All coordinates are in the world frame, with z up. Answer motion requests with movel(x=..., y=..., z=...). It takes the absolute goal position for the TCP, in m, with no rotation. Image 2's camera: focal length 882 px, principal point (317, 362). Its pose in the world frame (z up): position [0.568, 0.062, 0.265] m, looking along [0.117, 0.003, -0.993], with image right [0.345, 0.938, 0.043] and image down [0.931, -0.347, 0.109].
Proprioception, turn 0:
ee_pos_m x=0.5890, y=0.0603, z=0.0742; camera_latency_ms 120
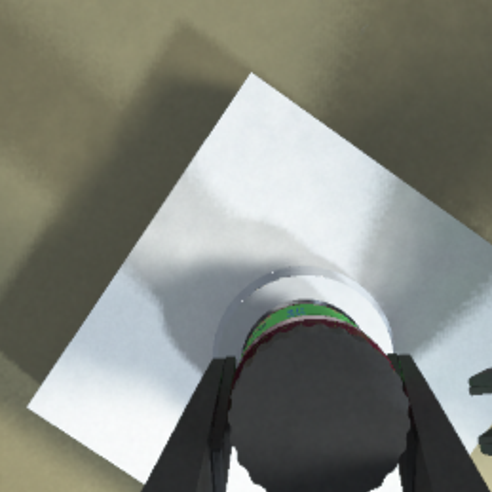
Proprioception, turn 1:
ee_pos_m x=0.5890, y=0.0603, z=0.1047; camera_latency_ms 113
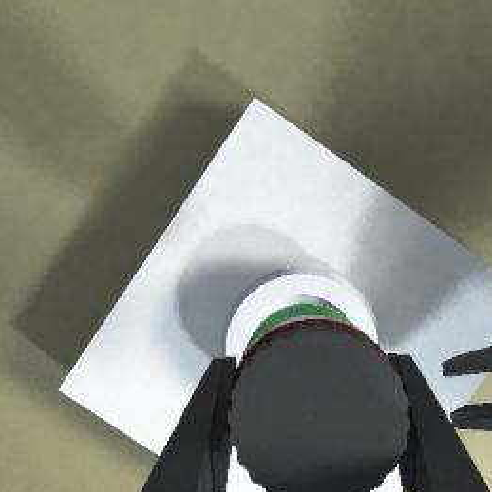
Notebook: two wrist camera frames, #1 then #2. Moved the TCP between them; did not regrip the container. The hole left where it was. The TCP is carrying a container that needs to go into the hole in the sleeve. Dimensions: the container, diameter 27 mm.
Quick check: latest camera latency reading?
113 ms
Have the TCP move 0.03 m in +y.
movel(x=0.5890, y=0.0903, z=0.1047)
